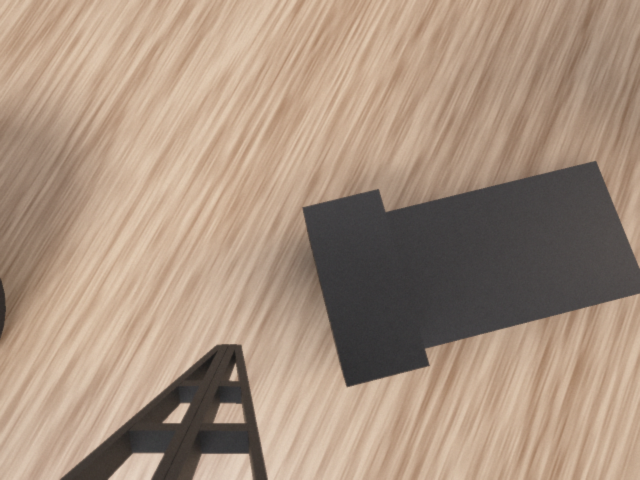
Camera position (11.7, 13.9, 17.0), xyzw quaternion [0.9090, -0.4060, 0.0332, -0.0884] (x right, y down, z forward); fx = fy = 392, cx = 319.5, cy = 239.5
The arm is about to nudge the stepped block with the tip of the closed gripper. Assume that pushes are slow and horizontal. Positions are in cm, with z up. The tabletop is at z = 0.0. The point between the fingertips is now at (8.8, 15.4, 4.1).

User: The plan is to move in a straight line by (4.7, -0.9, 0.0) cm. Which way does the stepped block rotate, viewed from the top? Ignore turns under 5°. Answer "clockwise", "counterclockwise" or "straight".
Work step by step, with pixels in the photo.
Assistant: The push goes from (229, 350) to (348, 258).
In the photo, it goes mostly right.
The center of mass is at (432, 270). Projected to the push's height, it's at (454, 262).
The push's line passes above the center of mass.
Pushing right, above the center of mass, turns it clockwise.
Answer: clockwise
